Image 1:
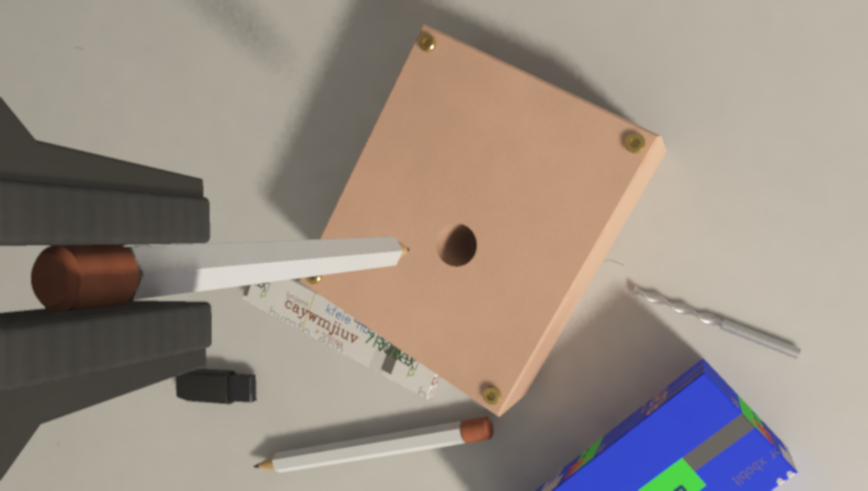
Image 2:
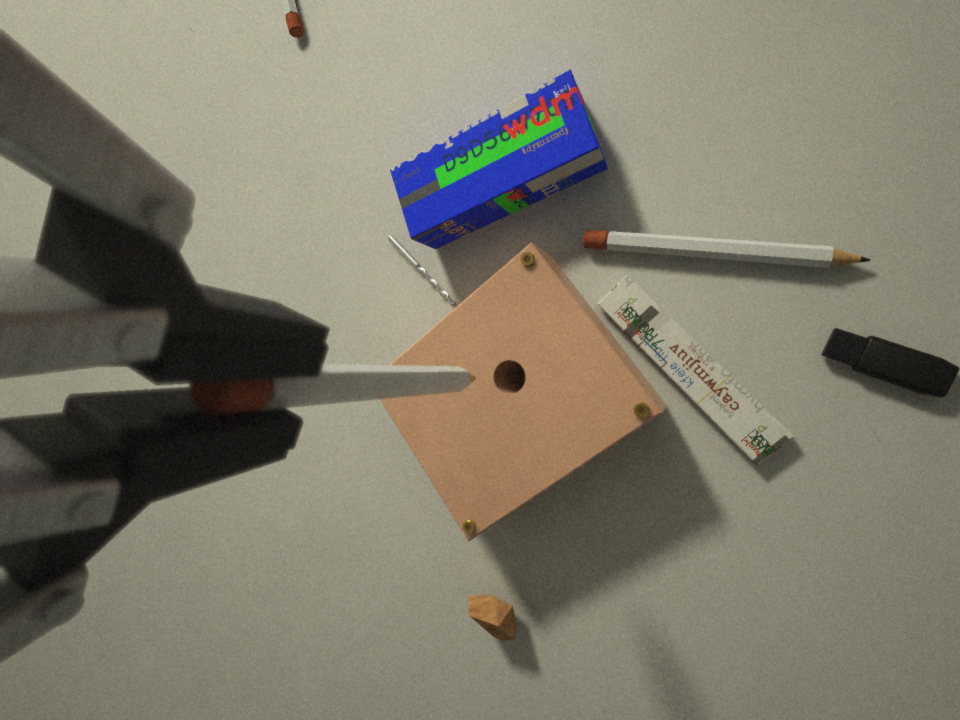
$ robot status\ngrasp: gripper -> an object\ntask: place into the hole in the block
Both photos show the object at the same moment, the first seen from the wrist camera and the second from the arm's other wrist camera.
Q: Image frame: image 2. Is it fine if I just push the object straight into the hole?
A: Yes. It's lined up and straight, so push it straight in.
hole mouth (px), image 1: (456, 245)
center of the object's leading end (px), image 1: (408, 249)
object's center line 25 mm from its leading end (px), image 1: (368, 252)
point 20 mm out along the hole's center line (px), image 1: (435, 245)
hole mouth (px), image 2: (509, 377)
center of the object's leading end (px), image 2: (474, 378)
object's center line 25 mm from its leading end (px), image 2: (445, 379)
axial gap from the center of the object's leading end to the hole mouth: 41 mm
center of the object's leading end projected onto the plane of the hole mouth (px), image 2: (510, 374)
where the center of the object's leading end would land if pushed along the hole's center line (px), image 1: (456, 248)
